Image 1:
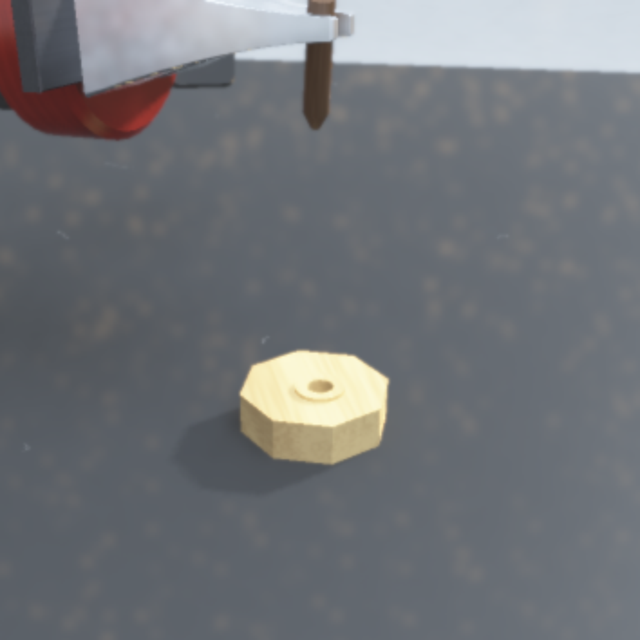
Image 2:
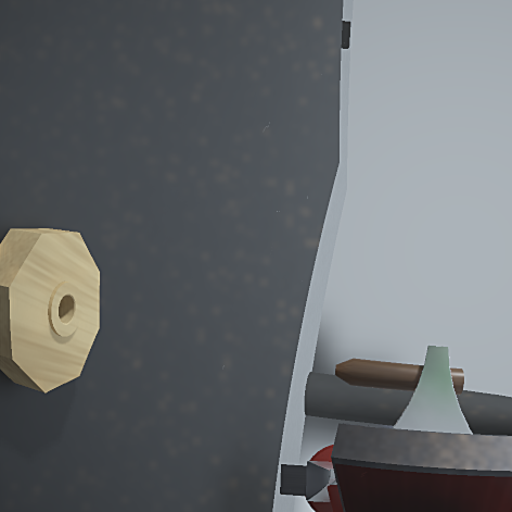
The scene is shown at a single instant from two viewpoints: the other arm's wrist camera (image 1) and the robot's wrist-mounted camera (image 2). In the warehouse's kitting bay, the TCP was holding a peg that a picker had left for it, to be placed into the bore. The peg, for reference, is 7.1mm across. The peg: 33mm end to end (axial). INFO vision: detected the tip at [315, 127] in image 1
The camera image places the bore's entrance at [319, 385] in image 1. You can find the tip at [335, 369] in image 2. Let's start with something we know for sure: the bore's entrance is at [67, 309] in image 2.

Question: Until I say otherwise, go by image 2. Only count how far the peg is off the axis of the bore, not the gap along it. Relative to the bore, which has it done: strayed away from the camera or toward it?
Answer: away
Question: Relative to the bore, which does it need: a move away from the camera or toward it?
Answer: toward
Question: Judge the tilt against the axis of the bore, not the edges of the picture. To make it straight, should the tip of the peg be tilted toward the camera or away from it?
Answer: The tip should be tilted 7° away from the camera.
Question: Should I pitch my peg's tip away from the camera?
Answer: Yes.
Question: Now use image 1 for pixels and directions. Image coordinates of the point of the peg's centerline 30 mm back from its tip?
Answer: [321, 10]
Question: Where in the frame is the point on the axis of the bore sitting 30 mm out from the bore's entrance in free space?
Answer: [321, 297]
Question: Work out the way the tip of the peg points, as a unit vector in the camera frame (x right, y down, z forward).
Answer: [-0.04, 0.77, 0.64]
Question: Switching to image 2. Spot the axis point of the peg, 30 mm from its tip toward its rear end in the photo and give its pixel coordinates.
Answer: [449, 380]
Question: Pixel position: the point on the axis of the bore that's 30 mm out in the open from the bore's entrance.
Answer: [150, 326]
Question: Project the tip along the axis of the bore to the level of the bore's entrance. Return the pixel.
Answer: [72, 325]
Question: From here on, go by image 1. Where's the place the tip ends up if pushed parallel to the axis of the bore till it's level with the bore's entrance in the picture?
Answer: [310, 393]
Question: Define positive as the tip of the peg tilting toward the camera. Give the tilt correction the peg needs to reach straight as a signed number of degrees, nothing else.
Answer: 7
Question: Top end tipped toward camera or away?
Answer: toward
